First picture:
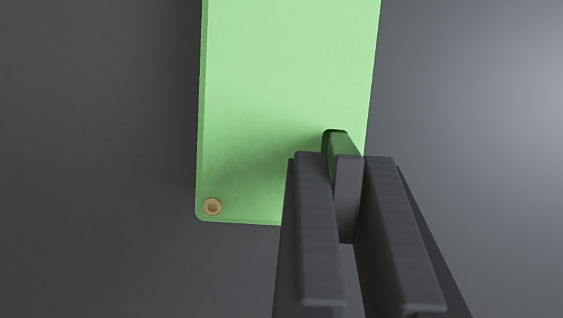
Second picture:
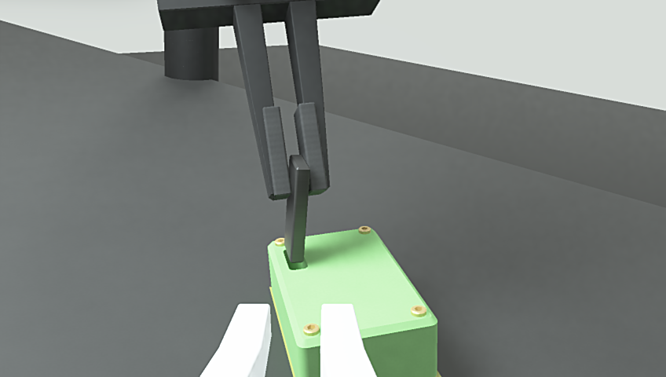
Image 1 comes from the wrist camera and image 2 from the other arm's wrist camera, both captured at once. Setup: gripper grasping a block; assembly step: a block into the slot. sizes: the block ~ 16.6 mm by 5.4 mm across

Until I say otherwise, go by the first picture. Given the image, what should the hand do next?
Tilt the block's tail end 7 deg right, pivoting on its tip. Then slide it straight in.
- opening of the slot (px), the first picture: (332, 162)
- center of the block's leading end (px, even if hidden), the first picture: (336, 162)
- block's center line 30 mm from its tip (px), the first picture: (342, 188)
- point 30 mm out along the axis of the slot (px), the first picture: (356, 190)
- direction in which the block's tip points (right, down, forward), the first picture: [0.09, -0.16, 0.98]
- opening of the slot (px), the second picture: (295, 258)
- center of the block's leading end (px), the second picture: (293, 254)
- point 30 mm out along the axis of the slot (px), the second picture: (289, 188)
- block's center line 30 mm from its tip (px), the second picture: (298, 182)
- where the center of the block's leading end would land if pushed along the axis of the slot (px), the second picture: (294, 259)
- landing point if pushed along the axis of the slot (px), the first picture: (334, 160)
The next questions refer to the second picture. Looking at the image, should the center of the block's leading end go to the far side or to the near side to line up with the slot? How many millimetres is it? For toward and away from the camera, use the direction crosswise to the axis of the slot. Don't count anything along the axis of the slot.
far side, 0.5 mm
